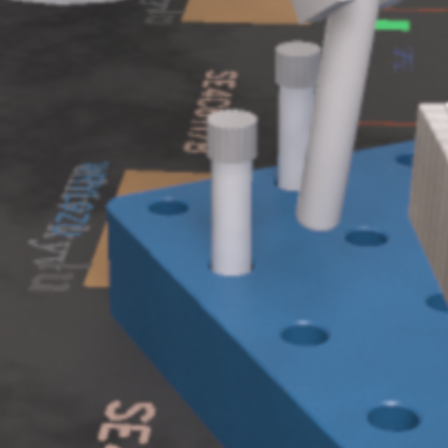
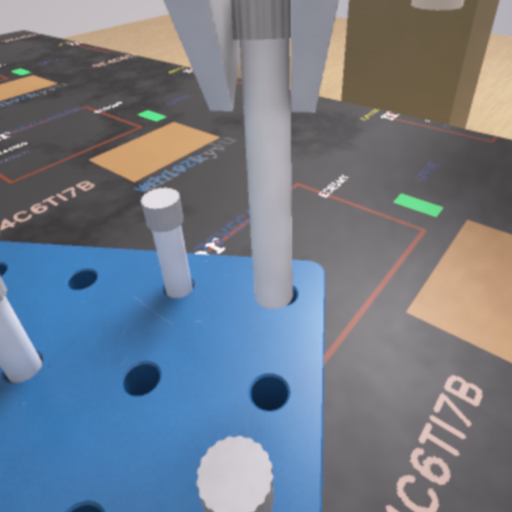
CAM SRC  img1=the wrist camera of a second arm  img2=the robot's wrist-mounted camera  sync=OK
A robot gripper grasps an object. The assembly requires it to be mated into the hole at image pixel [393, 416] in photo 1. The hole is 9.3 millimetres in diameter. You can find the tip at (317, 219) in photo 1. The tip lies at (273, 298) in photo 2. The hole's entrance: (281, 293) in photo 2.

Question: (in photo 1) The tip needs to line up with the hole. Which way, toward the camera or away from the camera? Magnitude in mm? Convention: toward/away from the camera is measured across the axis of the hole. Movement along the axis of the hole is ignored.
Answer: toward, 23.4 mm
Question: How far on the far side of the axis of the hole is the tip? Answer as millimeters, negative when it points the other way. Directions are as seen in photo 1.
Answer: 23.4
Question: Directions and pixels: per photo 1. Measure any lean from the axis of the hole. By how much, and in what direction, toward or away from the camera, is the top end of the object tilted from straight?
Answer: 8° toward the camera
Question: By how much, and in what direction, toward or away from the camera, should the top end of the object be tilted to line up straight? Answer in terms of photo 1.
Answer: 8° away from the camera
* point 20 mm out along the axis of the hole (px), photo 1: (398, 318)
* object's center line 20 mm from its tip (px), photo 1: (333, 129)
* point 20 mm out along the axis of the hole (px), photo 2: (281, 244)
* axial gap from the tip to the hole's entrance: 27.5 mm
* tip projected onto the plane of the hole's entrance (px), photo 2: (275, 372)
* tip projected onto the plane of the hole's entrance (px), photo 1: (313, 346)
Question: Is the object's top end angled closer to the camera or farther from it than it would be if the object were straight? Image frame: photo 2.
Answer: It's angled farther from the camera.
